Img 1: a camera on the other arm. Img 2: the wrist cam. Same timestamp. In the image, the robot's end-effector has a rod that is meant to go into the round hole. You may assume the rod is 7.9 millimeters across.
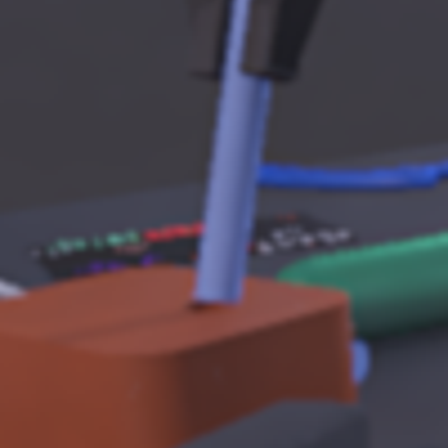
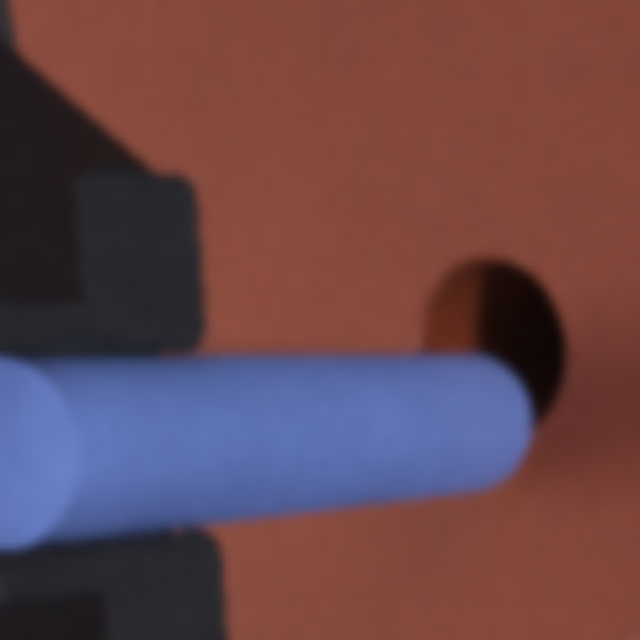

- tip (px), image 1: (217, 300)
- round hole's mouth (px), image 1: (210, 303)
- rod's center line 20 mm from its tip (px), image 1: (232, 188)
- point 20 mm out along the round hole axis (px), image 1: (200, 193)
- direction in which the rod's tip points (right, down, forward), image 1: [-0.13, 0.99, -0.06]
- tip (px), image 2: (465, 423)
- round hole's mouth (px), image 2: (489, 350)
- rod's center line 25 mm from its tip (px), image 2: (289, 434)
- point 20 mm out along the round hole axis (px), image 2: (261, 369)
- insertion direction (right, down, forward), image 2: [0.64, -0.12, 0.76]
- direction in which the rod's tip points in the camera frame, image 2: [0.40, -0.09, 0.91]
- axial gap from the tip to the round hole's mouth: 1 mm
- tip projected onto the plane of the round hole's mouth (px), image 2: (479, 421)
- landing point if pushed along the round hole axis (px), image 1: (217, 307)

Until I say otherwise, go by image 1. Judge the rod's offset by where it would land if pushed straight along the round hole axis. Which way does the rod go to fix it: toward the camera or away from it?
Away from the camera, 4 mm.

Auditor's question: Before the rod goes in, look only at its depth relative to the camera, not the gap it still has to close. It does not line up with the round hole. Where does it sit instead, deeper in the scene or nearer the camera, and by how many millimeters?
Nearer the camera, 4 mm

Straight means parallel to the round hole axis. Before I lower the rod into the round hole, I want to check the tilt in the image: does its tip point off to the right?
No

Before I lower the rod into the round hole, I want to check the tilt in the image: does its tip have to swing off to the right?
Yes

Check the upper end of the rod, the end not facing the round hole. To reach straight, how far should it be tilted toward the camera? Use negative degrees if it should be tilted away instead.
10°

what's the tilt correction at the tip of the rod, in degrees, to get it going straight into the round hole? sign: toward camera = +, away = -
-10°
